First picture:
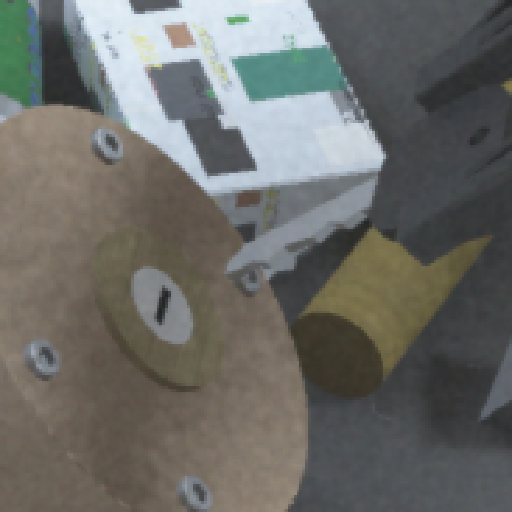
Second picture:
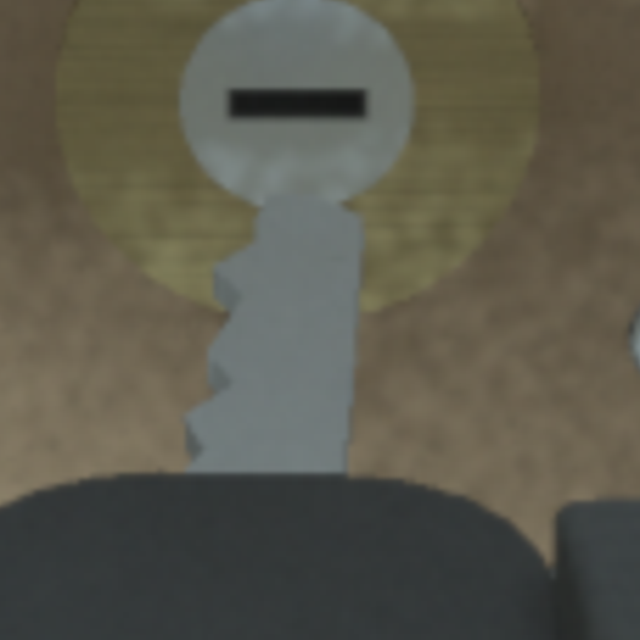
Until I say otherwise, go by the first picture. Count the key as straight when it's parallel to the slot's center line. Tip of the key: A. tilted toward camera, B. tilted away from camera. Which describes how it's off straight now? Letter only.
B
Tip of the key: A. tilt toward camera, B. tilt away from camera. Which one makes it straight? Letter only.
A
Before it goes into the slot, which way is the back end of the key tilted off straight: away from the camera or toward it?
The back end is tilted 2.6° toward the camera.
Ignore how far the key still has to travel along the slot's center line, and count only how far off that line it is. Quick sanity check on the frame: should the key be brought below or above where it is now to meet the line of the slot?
Above
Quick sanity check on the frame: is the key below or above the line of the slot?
Below
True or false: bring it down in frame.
False
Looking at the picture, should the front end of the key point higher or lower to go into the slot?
lower
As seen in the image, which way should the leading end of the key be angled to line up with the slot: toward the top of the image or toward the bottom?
bottom
